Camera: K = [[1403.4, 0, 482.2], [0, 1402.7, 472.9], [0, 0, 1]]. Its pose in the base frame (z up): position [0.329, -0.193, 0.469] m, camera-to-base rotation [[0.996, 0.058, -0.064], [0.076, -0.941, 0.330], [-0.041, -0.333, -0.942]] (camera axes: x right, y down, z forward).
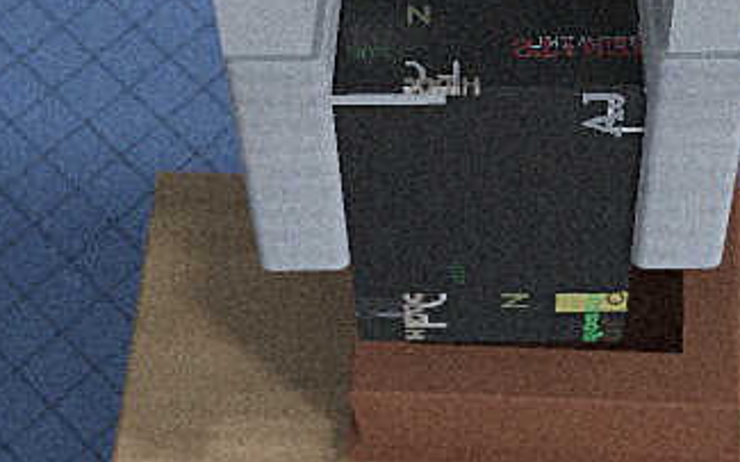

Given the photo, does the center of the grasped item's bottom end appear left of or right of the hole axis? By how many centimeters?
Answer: left, 0.7 cm
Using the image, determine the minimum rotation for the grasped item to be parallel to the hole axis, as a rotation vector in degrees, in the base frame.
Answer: [18, 0, 0]
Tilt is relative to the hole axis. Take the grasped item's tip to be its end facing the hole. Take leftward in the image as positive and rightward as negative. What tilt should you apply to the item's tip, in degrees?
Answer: -2°
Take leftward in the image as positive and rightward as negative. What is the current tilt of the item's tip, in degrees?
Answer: 2°
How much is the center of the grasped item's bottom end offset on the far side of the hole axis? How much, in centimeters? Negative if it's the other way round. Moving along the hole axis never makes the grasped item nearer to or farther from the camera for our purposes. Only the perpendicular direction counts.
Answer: -0.4
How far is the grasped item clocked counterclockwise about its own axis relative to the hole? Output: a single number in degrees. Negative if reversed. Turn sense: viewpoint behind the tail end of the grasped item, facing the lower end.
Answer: 4
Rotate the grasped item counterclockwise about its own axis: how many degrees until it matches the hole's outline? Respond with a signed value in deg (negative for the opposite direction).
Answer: -4
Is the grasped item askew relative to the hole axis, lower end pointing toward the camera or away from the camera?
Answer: toward
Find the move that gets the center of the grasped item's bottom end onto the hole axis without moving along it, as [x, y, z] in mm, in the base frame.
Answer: [6.3, 4.2, 0.0]
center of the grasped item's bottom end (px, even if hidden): x=490, y=285
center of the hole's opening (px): x=548, y=268
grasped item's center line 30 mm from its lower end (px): x=489, y=59
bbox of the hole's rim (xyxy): [408, 187, 685, 353]
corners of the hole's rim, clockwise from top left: x=421, y=187, x=685, y=195, x=683, y=353, x=408, y=343
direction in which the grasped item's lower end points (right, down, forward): [0.01, 0.61, 0.79]
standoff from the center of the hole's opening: 0.3 cm
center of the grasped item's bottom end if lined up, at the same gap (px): x=548, y=255
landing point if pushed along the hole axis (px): x=491, y=298
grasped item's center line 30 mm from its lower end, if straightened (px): x=478, y=134
